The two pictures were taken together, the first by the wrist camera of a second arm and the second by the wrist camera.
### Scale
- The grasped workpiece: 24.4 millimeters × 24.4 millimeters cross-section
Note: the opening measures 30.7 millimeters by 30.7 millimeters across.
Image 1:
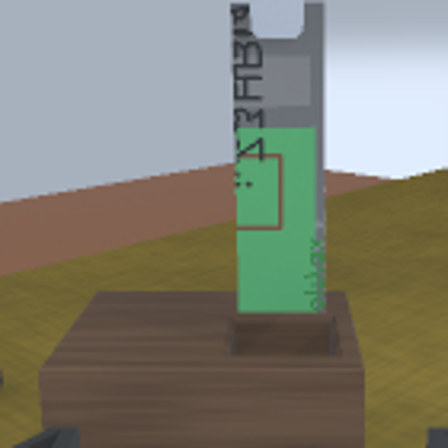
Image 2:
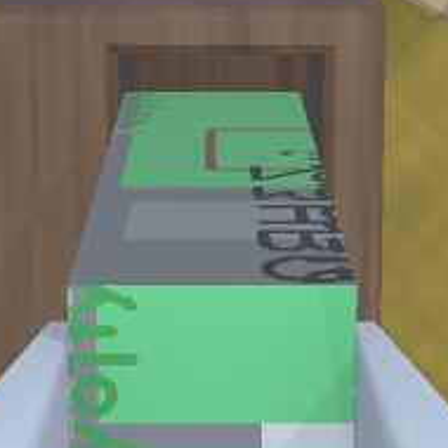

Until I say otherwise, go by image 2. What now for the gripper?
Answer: It's lined up and straight, so slide it straight in.
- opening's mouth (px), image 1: [282, 334]
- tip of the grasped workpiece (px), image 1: [281, 298]
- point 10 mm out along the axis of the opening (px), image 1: [282, 303]
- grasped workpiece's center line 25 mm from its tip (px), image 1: [280, 217]
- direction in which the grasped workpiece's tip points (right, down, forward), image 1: [0.02, 0.98, 0.22]
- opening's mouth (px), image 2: [220, 157]
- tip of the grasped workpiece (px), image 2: [212, 175]
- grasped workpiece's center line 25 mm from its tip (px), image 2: [212, 225]
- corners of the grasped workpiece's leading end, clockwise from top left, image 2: [125, 91], [298, 91], [297, 258], [126, 258]
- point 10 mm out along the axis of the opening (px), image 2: [220, 173]
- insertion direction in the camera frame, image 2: [0.01, -0.14, 0.99]
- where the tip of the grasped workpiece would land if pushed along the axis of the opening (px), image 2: [212, 157]
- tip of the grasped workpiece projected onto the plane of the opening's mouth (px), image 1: [282, 333]
